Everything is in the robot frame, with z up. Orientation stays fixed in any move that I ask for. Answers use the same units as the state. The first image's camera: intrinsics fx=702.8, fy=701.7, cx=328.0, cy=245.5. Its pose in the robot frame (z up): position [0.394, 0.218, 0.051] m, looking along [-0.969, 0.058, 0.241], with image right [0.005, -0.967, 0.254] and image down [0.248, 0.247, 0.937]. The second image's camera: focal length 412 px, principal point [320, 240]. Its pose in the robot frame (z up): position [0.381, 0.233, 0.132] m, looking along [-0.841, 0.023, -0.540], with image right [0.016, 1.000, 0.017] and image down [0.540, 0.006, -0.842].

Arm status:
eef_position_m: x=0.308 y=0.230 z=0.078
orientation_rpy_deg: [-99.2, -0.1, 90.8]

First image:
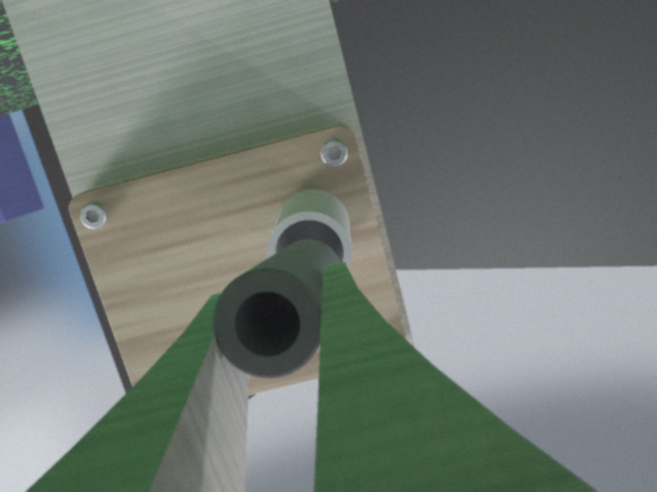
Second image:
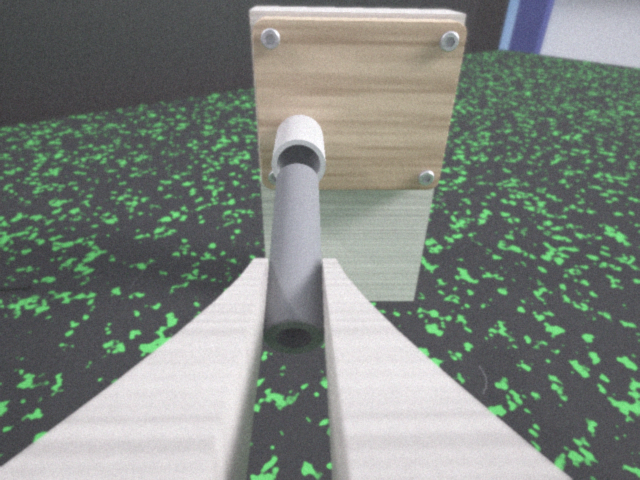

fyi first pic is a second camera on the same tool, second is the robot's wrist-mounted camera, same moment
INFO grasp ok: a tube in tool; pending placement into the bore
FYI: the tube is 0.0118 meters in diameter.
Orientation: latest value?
[-99.2, -0.1, 90.8]

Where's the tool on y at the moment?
0.230

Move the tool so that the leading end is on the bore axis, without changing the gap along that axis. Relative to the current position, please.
x=0.000 y=0.000 z=0.000
